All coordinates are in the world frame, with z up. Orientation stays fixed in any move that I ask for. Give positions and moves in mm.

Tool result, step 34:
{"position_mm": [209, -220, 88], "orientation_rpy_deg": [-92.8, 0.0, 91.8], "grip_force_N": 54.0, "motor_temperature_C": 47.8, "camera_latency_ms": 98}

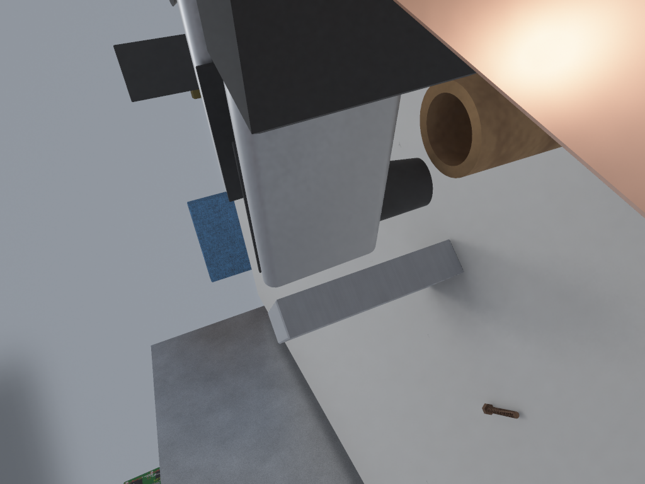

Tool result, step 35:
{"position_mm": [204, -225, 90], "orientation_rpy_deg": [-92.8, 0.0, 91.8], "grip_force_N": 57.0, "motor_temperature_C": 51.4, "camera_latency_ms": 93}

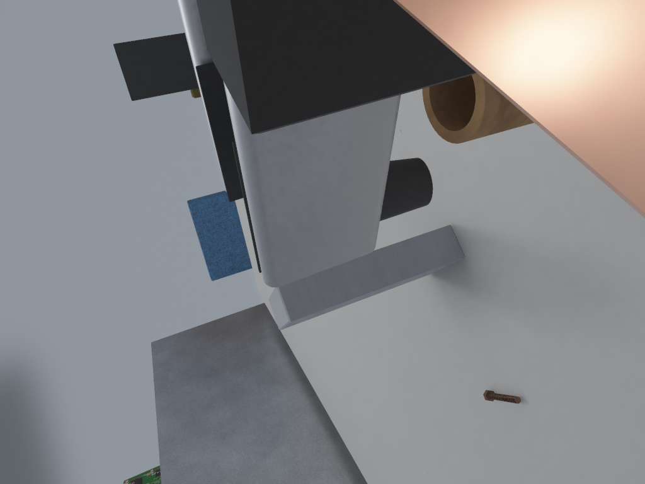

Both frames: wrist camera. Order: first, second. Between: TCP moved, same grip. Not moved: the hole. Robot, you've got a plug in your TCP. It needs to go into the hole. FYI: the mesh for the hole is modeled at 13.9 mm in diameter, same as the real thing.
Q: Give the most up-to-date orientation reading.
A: [-92.8, 0.0, 91.8]
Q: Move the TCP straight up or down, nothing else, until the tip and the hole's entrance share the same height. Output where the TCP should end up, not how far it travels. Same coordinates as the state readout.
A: [204, -225, 87]
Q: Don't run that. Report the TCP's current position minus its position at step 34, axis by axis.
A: [-5, -5, 2]
